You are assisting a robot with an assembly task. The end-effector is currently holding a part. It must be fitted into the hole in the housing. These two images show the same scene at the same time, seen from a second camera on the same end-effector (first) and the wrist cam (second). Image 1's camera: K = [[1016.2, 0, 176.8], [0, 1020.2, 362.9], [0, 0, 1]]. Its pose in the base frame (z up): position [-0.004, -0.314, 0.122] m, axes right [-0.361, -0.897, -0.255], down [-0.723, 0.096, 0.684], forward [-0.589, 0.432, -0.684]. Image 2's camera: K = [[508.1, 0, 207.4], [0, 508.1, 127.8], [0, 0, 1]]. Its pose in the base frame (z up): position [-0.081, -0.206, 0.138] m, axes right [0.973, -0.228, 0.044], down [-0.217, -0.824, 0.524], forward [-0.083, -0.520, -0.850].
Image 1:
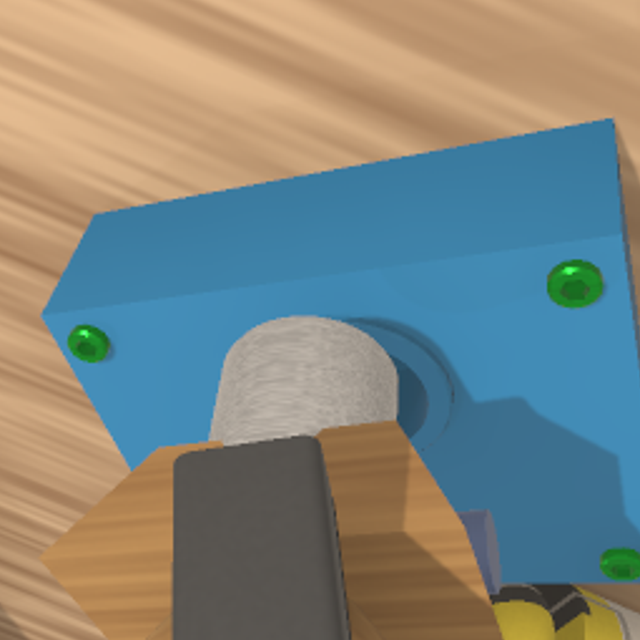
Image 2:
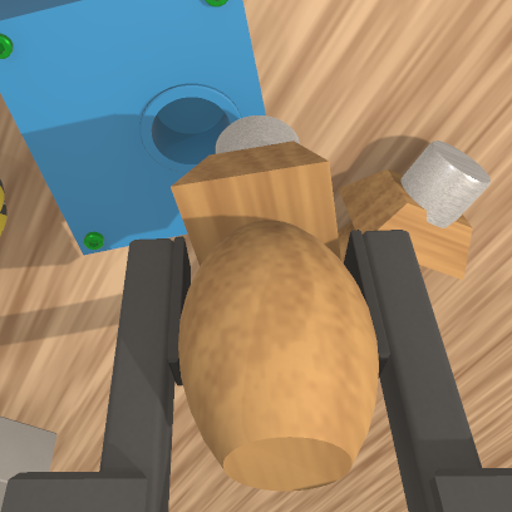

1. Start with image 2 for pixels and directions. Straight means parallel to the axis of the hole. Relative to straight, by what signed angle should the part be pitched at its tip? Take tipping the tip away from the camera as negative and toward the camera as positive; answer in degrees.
-4°

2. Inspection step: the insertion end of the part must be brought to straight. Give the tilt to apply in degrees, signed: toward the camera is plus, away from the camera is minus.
-4°

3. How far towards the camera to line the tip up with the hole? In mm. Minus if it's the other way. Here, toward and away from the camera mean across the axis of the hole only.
-0.5

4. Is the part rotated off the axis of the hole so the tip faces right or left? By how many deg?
right, 4°

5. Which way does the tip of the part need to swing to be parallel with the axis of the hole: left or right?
left

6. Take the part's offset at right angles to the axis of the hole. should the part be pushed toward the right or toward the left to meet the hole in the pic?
toward the left
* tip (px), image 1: (309, 375)
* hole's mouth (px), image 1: (349, 399)
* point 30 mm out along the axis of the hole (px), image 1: (312, 586)
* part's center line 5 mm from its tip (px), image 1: (306, 407)
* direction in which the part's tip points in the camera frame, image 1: [0.17, -0.73, 0.66]
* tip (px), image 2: (257, 148)
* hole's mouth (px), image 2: (191, 132)
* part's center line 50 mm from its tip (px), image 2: (275, 340)
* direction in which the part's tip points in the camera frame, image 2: [0.02, -0.59, 0.81]
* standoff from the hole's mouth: 11.8 mm
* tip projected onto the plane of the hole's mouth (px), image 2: (251, 122)
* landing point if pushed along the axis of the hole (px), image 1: (325, 309)

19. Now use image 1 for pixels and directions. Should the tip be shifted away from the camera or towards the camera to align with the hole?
away
